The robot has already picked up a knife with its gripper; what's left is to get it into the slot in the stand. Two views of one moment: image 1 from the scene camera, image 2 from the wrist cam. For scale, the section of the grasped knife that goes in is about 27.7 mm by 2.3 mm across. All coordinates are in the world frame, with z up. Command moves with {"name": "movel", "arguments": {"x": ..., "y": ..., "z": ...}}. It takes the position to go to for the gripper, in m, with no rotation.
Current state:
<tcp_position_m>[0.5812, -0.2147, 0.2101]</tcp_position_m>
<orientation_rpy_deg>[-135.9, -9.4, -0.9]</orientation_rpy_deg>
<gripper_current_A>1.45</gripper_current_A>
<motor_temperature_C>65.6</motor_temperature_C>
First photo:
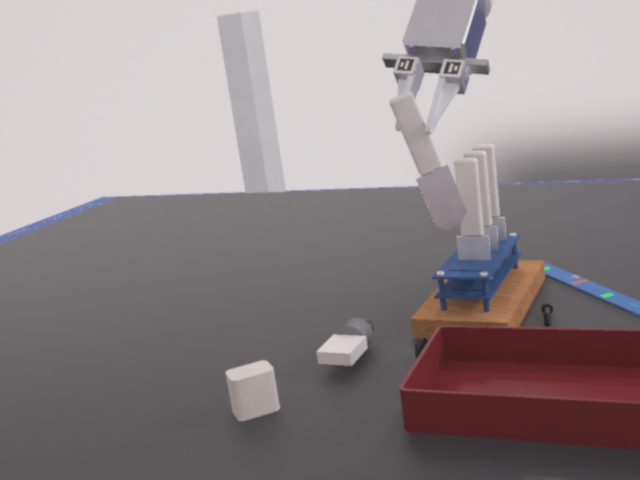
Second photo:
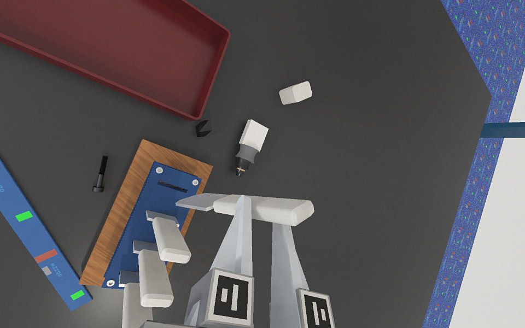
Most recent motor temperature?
65.6 C
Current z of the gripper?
0.2101
